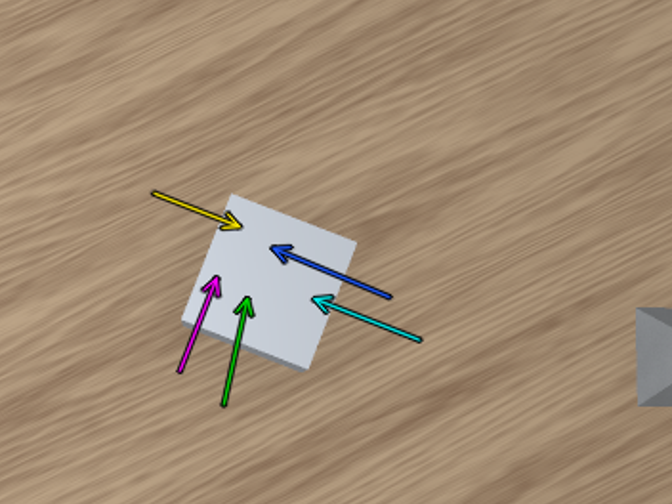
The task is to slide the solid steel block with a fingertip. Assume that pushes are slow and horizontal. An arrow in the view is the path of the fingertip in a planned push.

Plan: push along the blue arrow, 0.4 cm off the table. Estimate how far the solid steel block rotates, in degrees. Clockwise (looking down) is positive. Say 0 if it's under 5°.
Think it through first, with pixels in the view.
The push goes from (389, 297) to (273, 248).
In the view, it goes mostly left.
The center of mass is at (267, 285).
The push's line passes above the center of mass.
Pushing left, above the center of mass, turns it counterclockwise.
Answer: -38
